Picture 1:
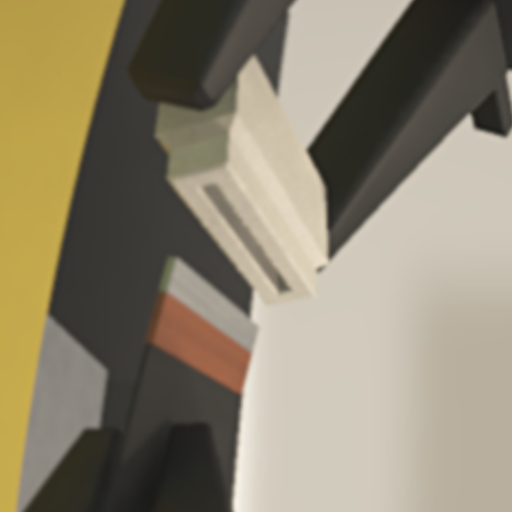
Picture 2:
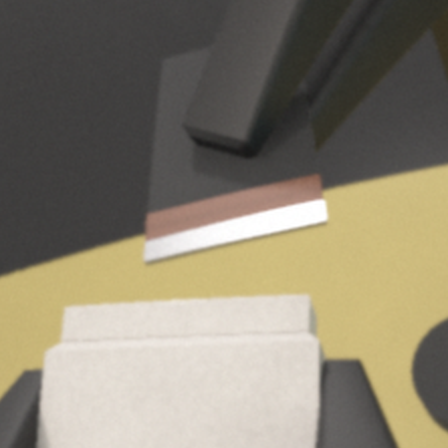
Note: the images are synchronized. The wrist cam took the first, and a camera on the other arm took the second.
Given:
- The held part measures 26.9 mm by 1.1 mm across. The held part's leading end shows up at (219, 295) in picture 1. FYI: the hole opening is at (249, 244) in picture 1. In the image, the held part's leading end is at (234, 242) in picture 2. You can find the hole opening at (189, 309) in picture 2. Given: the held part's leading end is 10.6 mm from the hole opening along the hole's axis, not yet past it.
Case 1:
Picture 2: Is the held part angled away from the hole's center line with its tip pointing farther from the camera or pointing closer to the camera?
closer

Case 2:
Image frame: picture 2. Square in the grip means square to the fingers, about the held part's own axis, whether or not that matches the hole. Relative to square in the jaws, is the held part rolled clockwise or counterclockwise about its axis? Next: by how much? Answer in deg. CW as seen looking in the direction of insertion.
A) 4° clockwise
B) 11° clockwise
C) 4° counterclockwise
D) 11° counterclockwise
D

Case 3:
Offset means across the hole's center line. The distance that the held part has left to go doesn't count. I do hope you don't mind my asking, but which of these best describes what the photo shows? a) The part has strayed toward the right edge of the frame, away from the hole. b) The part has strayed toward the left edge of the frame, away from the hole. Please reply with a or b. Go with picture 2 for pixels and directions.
a

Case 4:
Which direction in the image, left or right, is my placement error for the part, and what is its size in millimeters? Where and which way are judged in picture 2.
Right, 6 mm

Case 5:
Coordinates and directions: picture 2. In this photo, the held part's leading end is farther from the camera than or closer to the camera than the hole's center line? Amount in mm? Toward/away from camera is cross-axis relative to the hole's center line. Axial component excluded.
0 mm

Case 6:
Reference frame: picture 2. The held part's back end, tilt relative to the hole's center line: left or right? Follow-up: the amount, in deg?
left, 4°

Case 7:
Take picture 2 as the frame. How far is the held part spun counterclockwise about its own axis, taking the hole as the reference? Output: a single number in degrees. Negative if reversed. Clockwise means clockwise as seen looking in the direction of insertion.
-3

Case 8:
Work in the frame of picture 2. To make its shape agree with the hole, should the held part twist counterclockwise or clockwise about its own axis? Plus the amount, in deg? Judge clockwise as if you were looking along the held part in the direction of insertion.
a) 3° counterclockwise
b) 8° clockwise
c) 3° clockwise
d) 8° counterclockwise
a
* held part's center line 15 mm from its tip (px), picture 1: (189, 410)
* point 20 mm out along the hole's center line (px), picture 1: (248, 376)
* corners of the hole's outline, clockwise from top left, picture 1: (199, 188), (215, 184), (291, 291), (278, 294)
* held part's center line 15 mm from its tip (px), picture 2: (231, 175)
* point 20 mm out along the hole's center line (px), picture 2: (200, 181)
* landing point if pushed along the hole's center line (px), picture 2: (230, 312)
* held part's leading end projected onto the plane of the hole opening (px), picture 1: (221, 227)
